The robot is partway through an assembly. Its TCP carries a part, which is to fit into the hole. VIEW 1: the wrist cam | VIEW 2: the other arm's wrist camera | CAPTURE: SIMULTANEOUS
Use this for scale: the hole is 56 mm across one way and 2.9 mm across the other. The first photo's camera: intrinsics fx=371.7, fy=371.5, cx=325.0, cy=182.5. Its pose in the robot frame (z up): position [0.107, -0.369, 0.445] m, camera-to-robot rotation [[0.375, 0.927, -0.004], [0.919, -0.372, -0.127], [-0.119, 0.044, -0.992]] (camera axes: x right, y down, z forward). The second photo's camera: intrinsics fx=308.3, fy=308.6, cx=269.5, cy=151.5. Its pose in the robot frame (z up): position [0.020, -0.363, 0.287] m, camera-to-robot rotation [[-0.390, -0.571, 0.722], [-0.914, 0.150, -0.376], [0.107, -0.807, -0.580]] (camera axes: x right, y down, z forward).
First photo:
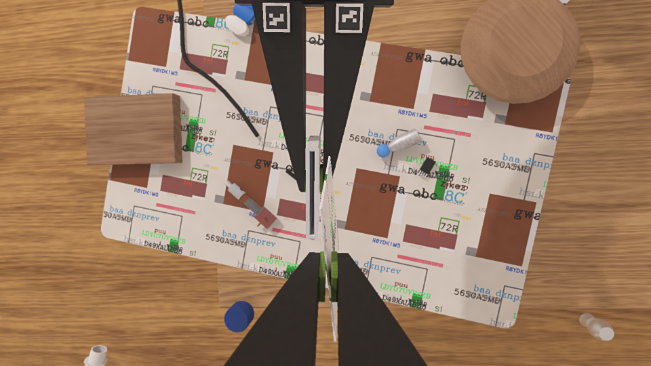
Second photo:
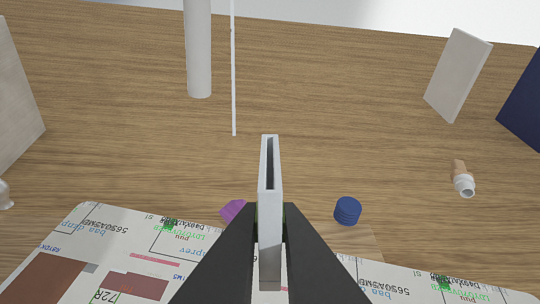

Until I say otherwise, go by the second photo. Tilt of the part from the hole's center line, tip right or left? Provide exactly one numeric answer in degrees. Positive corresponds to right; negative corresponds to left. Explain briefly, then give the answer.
Tip at (233, 112)
30 mm back along its center line: (232, 27)
If it were straight, that would be at (230, 27)
The difference has a component of 2.4 px right
At about 2.93 px/mm, that's 2.4 / 2.93 = 0.8 mm
Its tail end leans asin(0.8 / 30) = 2° that way, so its tip points left
=> -2
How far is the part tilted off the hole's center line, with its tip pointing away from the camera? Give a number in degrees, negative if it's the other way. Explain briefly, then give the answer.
If it were straight, the part would be seen about 76° from end-on
It's seen about 75° from end-on
Its tail end leans 76 - 75 = 1° toward the camera, so its tip points away from the camera
=> +1
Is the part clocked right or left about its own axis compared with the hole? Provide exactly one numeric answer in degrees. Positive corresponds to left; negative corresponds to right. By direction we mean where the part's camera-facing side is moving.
-6
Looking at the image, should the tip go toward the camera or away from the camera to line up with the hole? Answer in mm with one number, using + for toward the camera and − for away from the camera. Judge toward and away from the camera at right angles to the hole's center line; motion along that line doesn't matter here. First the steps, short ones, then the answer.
The second photo: tip at (233, 112), hole at (269, 157)
The first photo: tip at (333, 201), hole at (312, 194)
Let g be the gap along the axis, d the offset away from the second photo's camera, and s the offset to the right in the second photo
s ≈ -13.9 mm
In the second photo it looks 16.8 mm out along the axis: 0.93 g + 0.37 d + 0.02 s = 16.8
In the first photo it looks 1.8 mm out along the axis: 0.33 g + 0.92 d + 0.19 s = 1.8
Solving: g = 19.2 mm, d = -2.1 mm
=> -2.1
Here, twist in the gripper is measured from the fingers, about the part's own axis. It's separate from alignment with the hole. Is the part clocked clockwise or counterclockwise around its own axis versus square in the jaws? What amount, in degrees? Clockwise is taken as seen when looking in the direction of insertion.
counterclockwise, 6 deg
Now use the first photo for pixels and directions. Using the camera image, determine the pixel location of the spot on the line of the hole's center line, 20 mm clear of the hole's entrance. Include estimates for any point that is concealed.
(310, 206)
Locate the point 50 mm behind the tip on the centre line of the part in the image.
(331, 236)
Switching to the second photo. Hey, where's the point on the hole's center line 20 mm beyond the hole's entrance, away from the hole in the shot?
(269, 109)
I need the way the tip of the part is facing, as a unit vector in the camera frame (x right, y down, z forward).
[-0.03, 0.93, 0.38]
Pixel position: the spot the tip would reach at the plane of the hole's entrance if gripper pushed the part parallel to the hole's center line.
(235, 159)
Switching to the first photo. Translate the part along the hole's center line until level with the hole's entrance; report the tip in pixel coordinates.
(333, 190)
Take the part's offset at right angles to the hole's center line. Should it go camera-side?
No.
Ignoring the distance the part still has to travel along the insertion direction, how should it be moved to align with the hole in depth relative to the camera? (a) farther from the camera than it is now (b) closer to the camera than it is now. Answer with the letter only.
a
